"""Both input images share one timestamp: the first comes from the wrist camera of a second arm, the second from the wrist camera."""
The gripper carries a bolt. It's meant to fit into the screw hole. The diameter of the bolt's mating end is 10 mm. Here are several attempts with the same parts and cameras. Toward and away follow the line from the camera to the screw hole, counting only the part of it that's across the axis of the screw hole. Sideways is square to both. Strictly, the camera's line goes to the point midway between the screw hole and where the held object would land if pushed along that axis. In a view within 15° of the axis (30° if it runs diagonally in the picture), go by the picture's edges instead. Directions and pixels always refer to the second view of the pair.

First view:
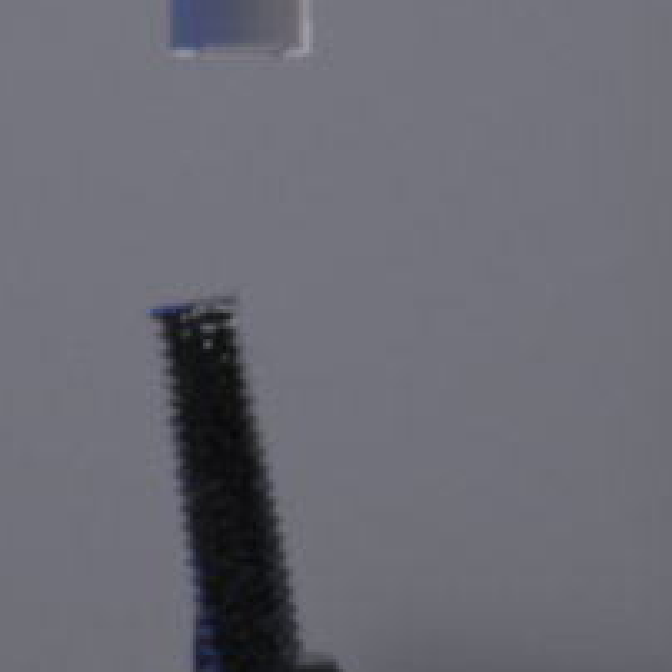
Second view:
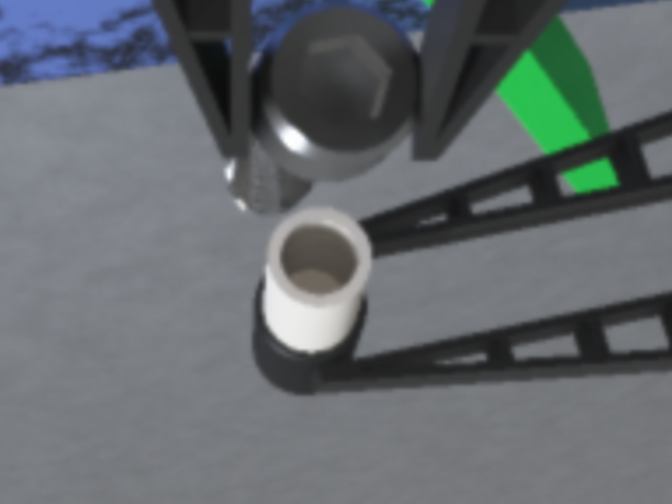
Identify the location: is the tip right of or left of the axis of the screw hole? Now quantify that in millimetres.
7.8 mm left
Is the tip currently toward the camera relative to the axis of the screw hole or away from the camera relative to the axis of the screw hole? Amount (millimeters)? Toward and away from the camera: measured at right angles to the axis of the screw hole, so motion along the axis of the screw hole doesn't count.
1.8 mm away
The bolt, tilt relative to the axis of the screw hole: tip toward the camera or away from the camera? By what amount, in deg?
7 degrees away
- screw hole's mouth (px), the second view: [319, 257]
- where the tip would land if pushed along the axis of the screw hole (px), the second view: [262, 237]

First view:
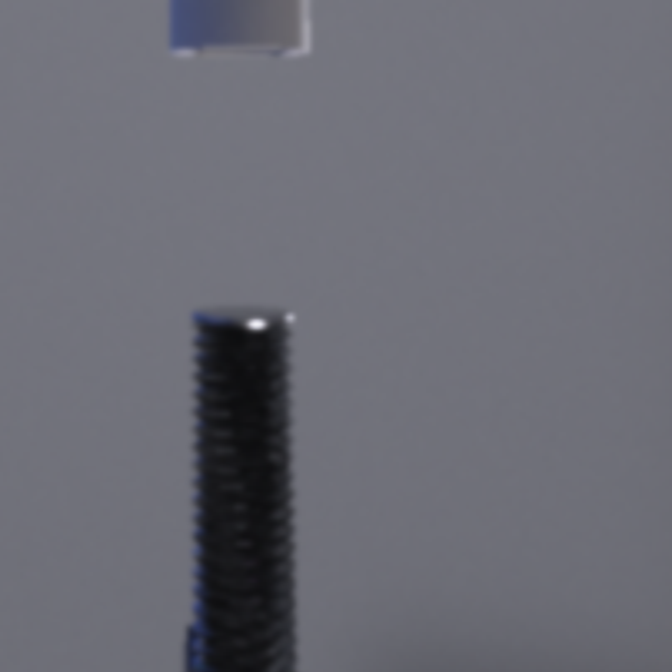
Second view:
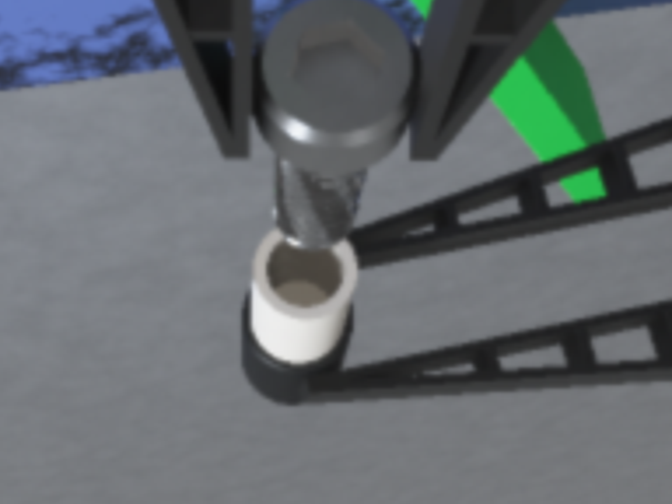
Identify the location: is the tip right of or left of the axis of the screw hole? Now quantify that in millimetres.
0.0 mm
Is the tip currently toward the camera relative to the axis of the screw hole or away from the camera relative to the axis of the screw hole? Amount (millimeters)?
0.0 mm
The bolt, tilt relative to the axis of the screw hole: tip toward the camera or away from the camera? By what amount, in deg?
0 degrees
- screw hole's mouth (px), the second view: [305, 269]
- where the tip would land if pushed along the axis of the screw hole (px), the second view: [305, 269]

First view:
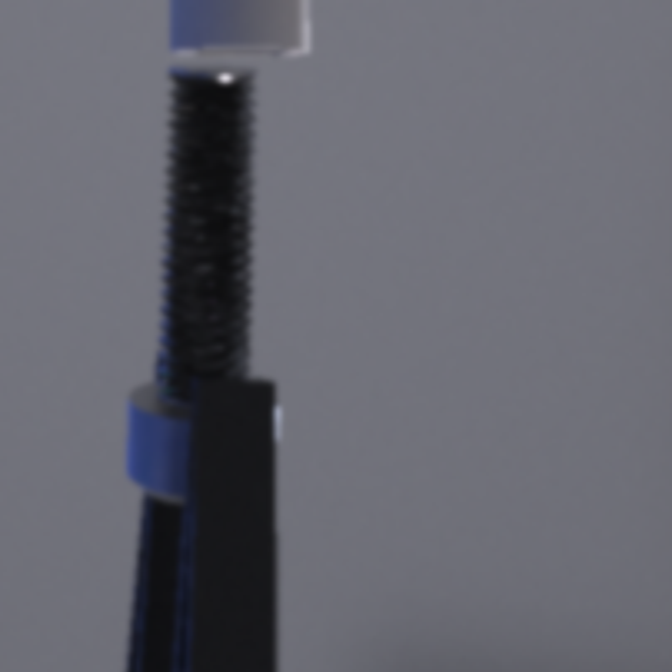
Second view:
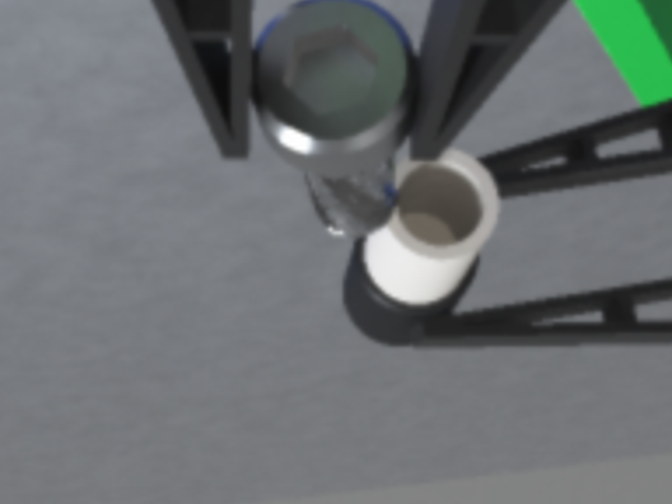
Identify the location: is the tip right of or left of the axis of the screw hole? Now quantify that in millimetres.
9.5 mm left
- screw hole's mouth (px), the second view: [440, 203]
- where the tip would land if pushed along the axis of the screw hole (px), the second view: [354, 200]

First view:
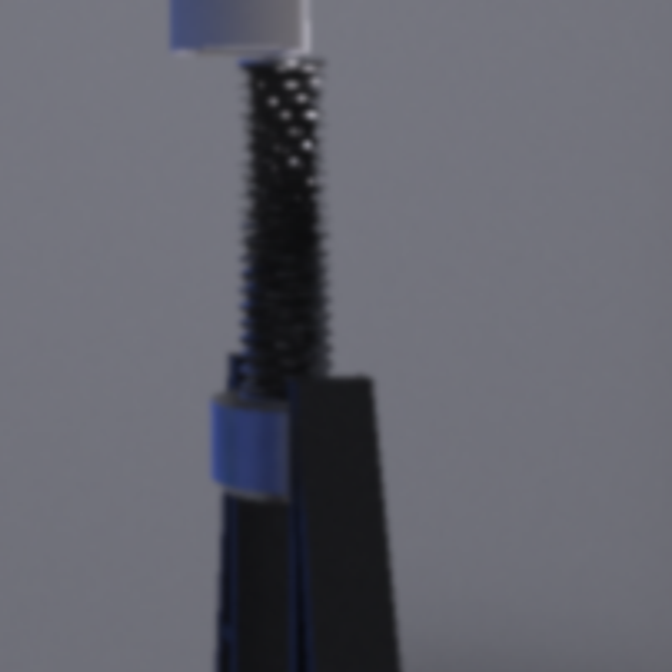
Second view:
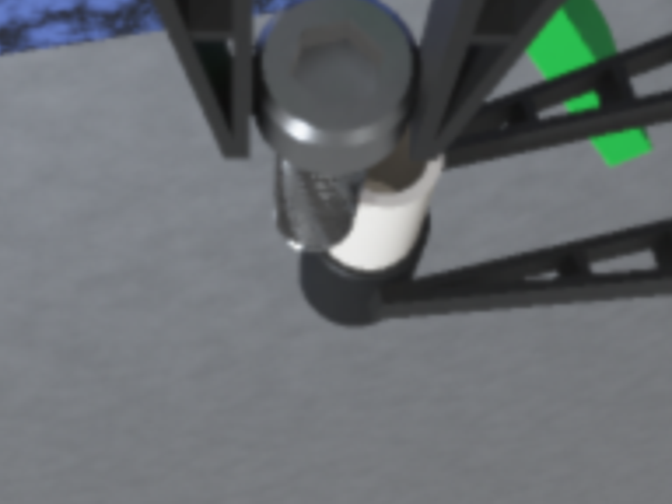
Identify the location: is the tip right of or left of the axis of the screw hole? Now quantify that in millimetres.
6.7 mm left
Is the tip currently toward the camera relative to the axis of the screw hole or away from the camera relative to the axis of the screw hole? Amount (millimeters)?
9.2 mm toward
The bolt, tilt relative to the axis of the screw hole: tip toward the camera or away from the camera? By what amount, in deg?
0 degrees
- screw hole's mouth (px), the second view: [385, 153]
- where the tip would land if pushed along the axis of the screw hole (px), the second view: [314, 213]

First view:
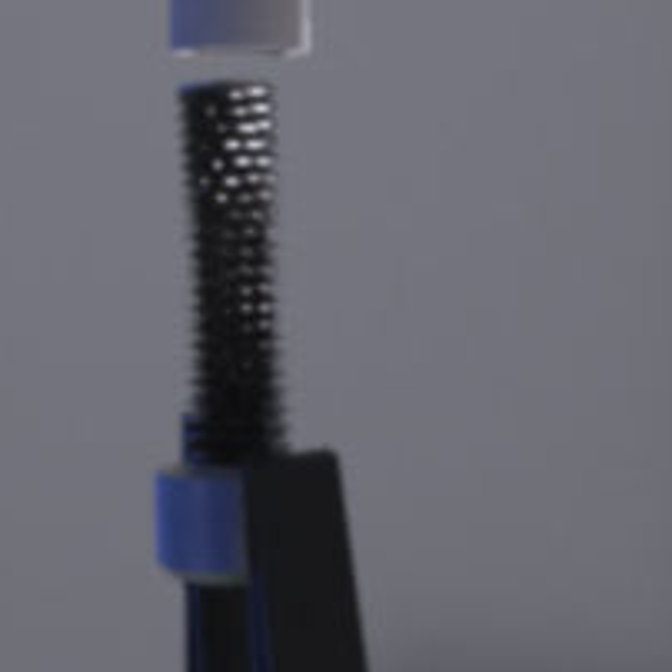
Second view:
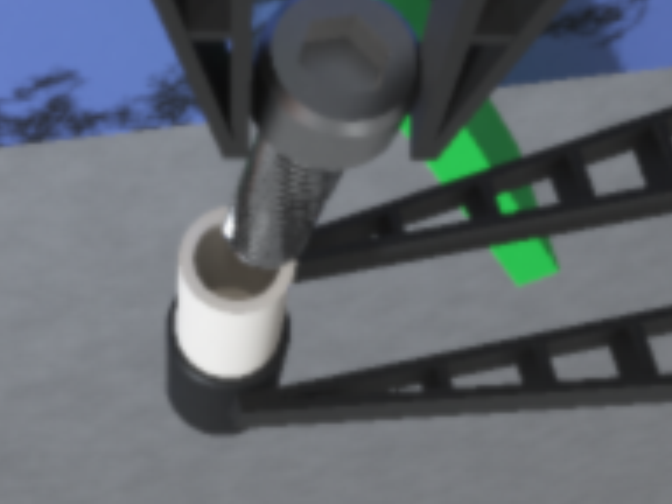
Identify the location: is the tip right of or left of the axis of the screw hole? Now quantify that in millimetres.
2.7 mm right
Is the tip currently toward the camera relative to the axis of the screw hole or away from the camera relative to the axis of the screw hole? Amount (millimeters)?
2.7 mm away
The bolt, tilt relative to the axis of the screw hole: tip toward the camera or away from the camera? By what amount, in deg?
1 degree toward
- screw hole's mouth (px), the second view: [237, 259]
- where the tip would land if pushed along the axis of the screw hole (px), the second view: [262, 241]
